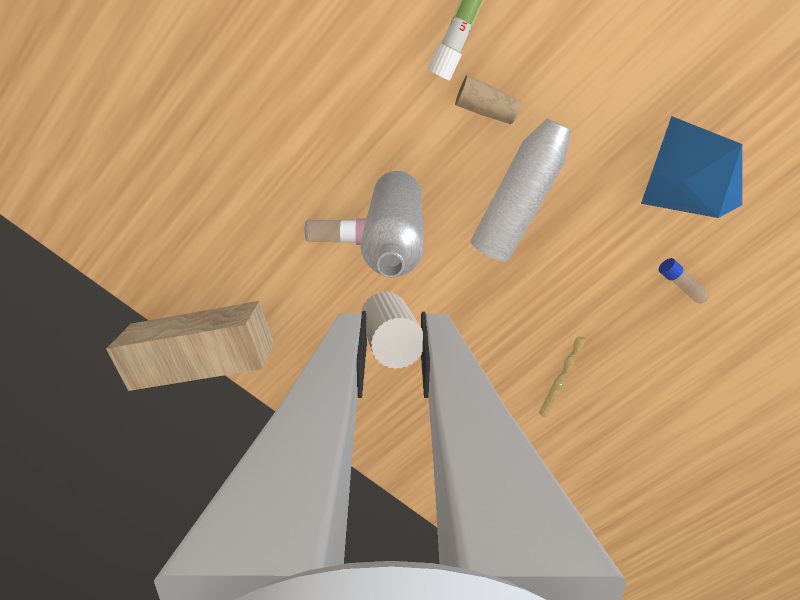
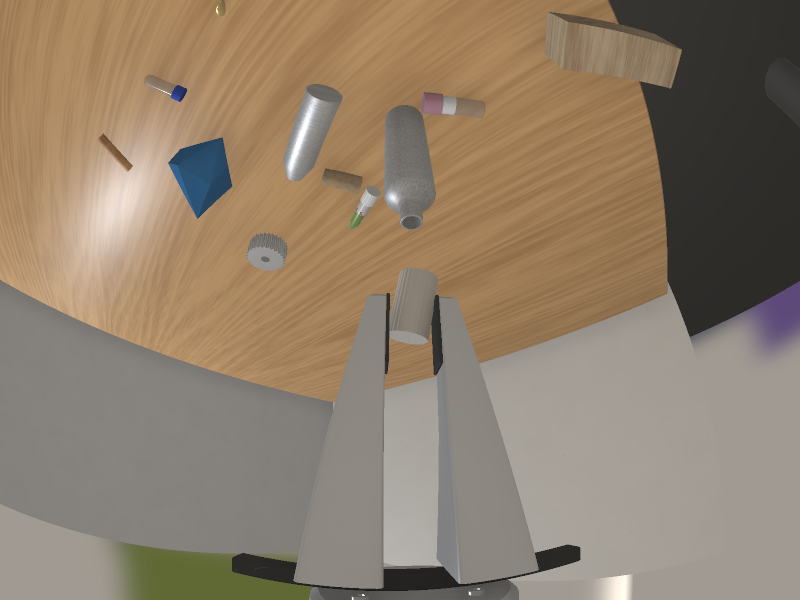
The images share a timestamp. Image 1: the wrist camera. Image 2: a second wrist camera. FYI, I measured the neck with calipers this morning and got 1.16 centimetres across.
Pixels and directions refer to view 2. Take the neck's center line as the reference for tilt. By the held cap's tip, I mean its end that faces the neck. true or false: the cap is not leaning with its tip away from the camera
true
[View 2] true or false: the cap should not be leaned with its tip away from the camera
false
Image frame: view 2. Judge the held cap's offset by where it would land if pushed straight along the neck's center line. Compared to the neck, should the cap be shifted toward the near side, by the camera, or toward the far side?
Toward the far side, 3.6 mm.
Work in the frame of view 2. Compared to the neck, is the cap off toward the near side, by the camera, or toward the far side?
Toward the near side, 3.6 mm.
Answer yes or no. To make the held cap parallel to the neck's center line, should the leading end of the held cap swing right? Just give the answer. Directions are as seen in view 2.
no
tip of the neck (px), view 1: (390, 265)
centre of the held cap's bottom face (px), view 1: (384, 314)
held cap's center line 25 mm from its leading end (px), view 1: (397, 340)
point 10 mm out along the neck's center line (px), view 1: (389, 274)
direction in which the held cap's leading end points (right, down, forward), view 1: [-0.19, -0.32, 0.93]
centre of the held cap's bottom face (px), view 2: (418, 277)
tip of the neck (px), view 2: (411, 222)
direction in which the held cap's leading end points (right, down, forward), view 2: [0.19, -0.90, 0.38]
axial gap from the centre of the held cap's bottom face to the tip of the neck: 36.3 mm
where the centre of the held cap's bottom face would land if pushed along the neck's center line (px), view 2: (414, 217)
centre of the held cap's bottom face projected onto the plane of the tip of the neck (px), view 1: (388, 273)
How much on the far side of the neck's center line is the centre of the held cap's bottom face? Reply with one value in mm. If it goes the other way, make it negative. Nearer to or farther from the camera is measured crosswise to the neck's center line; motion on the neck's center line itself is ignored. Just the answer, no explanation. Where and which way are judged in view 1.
+3.9
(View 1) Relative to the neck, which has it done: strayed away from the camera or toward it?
away
